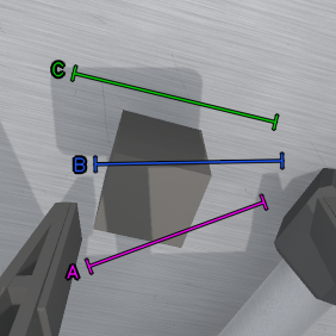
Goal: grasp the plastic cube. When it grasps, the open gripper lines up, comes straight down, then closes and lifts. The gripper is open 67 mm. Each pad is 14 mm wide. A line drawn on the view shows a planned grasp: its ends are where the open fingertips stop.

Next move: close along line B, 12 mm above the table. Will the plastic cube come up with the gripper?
Yes.
